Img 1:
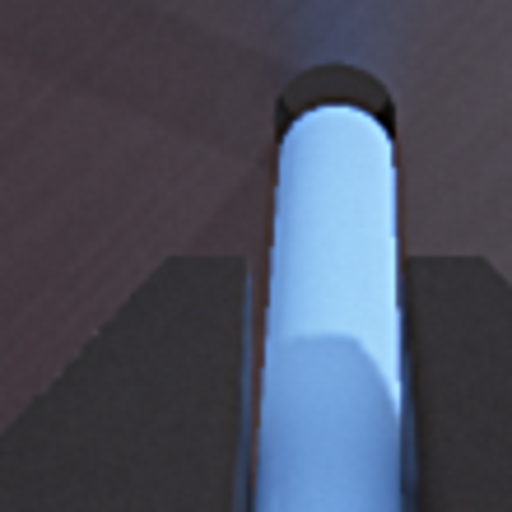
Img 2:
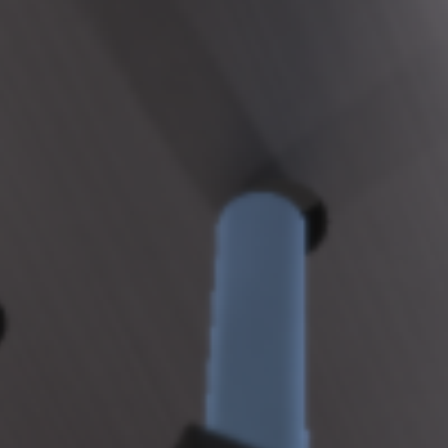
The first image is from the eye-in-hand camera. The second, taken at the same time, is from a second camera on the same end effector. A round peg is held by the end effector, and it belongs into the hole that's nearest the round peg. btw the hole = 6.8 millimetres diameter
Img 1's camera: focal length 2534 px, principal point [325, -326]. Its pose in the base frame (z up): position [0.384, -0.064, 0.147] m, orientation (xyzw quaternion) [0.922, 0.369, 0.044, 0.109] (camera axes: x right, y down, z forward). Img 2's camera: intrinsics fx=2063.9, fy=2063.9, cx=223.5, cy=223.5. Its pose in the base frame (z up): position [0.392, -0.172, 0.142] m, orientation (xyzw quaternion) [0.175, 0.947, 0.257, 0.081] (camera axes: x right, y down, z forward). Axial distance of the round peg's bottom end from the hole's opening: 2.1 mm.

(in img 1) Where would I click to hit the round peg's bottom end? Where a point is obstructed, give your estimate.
[336, 159]

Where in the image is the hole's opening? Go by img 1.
[335, 121]

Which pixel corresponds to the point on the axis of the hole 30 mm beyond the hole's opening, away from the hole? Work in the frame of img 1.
[337, 402]

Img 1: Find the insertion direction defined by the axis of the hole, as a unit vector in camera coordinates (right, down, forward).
[0.00, -0.23, 0.97]

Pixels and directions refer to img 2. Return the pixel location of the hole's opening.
[280, 221]

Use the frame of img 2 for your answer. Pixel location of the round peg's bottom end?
[261, 229]

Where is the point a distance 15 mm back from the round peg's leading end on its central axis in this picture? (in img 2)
[257, 353]

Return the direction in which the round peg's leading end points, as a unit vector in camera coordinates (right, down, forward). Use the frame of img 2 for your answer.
[0.03, -0.52, 0.86]

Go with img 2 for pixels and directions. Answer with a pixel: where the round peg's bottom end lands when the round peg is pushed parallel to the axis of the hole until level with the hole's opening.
[262, 214]

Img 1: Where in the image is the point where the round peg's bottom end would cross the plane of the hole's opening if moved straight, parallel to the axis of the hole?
[336, 143]

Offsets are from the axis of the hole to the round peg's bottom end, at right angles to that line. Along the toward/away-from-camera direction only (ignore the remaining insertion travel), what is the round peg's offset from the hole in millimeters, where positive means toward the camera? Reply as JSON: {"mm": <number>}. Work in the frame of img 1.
{"mm": -1.3}

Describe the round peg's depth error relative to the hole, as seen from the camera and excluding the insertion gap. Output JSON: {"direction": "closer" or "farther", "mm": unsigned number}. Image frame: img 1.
{"direction": "farther", "mm": 1.3}

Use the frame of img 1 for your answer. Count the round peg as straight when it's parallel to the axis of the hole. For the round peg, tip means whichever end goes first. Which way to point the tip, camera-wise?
Toward the camera.
